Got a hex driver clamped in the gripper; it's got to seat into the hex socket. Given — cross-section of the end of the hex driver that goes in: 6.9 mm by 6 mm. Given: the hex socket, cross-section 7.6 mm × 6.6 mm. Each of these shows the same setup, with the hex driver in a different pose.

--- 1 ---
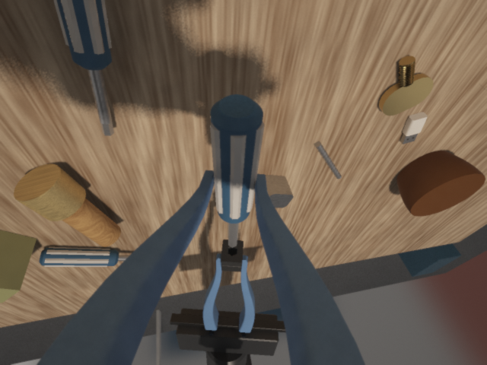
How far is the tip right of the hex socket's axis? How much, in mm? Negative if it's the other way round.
0
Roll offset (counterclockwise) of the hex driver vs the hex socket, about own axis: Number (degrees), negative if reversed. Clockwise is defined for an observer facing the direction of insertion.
0
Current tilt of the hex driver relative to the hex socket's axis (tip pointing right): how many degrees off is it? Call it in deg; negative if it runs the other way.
0
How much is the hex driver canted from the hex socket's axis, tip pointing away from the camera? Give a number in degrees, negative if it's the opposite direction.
0
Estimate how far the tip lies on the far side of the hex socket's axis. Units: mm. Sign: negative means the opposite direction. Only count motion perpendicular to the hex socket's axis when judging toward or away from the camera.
0
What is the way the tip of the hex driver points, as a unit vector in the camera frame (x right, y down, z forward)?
[-0.05, 0.58, 0.81]

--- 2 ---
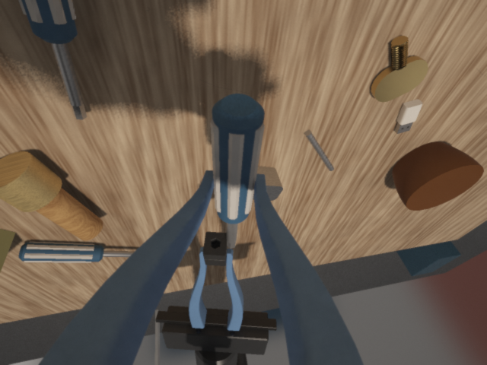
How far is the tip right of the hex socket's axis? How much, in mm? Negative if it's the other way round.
11
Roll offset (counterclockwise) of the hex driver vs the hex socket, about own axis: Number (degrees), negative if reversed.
-7
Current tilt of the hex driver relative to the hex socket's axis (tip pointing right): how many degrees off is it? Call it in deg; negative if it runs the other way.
-1
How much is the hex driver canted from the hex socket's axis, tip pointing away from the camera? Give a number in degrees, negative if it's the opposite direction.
-1
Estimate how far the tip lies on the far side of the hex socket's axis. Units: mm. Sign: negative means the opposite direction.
-2
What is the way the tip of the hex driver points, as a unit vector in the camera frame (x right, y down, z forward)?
[-0.06, 0.59, 0.81]

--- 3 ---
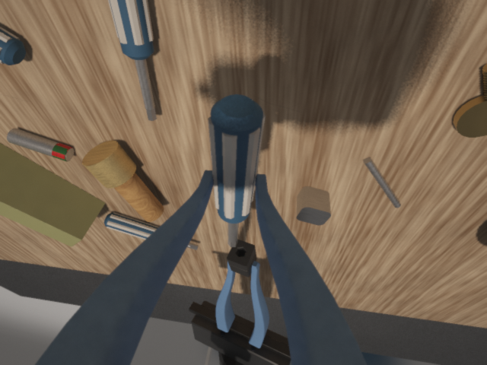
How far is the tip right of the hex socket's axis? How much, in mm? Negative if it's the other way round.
-4
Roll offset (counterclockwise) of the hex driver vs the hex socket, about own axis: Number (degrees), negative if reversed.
0
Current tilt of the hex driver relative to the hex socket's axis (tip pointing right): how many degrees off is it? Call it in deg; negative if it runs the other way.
-7
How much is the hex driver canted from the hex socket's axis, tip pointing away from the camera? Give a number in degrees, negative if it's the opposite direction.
5
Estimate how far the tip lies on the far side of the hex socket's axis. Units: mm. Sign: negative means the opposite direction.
4
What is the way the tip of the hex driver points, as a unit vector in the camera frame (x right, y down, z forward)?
[-0.05, 0.58, 0.81]

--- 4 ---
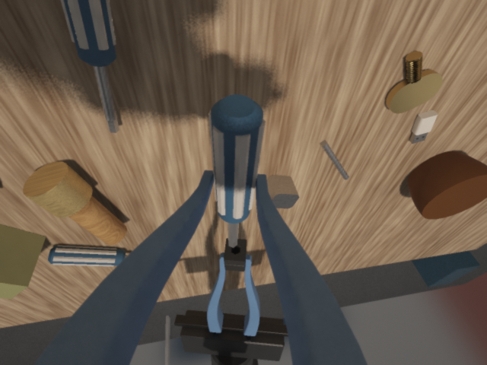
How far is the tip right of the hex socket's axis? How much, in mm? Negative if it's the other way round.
-2
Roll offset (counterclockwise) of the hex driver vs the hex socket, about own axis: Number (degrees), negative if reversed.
12
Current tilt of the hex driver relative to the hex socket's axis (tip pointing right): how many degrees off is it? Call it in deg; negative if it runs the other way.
-2
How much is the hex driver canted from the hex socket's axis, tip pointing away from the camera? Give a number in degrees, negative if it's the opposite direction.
1
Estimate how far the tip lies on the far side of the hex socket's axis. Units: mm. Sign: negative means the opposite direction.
0
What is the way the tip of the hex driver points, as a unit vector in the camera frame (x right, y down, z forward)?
[-0.05, 0.58, 0.81]

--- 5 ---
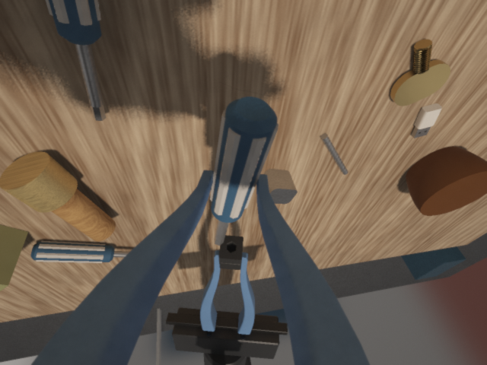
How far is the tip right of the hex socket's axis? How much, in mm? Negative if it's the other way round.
-9
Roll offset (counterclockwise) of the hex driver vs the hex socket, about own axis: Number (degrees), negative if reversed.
17
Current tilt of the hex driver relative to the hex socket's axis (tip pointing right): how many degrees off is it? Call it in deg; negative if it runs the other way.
-7
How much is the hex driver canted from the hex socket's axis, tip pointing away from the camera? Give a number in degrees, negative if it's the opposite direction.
1
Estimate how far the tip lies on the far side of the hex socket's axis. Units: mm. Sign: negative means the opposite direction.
4
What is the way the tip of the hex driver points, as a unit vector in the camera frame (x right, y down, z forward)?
[-0.18, 0.56, 0.81]

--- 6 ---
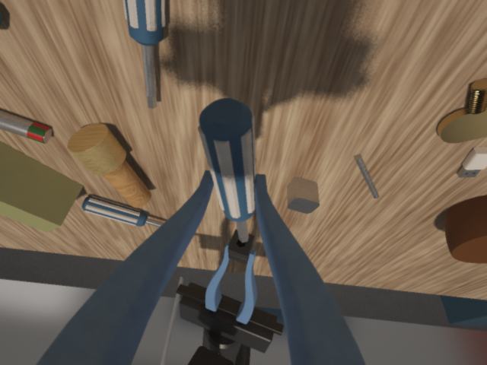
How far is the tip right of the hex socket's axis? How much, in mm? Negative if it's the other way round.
2
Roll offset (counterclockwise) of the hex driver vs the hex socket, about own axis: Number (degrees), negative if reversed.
3
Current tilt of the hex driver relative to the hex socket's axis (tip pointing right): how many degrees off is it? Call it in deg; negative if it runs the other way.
5
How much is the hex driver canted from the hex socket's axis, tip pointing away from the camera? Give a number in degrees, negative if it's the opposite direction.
0
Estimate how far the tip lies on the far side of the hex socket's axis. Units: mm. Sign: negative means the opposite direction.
-2
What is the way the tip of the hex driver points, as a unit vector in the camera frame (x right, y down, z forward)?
[0.06, 0.54, 0.84]

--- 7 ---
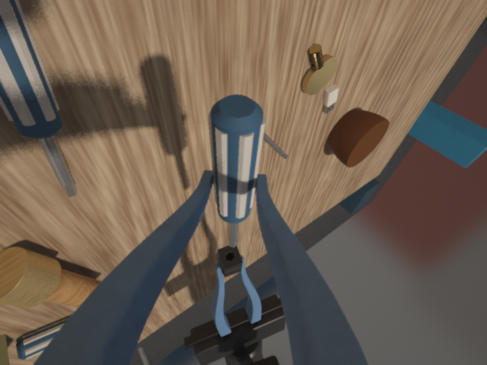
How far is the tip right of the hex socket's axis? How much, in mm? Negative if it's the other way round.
2
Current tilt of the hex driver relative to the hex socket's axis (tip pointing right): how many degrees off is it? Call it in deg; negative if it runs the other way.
0
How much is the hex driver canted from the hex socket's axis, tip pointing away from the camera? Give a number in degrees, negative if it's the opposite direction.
0
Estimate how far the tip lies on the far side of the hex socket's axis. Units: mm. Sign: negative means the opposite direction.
-1
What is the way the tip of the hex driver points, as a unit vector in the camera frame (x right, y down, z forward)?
[-0.05, 0.58, 0.81]

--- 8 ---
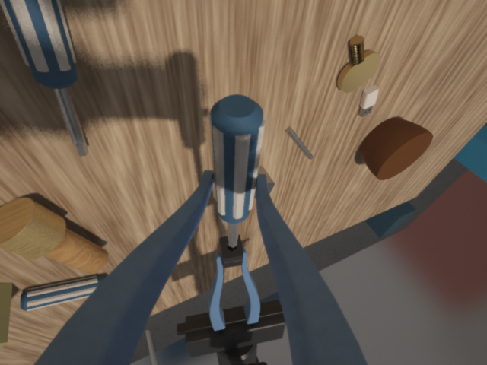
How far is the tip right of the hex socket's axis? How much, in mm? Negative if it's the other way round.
1
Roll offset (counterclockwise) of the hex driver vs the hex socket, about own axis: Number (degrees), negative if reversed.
-4
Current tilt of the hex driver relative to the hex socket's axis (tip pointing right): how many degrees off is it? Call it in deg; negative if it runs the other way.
0
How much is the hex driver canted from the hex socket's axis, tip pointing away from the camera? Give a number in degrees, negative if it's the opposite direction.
0
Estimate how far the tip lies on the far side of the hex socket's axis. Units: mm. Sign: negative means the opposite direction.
-4
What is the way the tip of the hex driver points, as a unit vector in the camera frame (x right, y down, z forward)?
[-0.05, 0.58, 0.81]
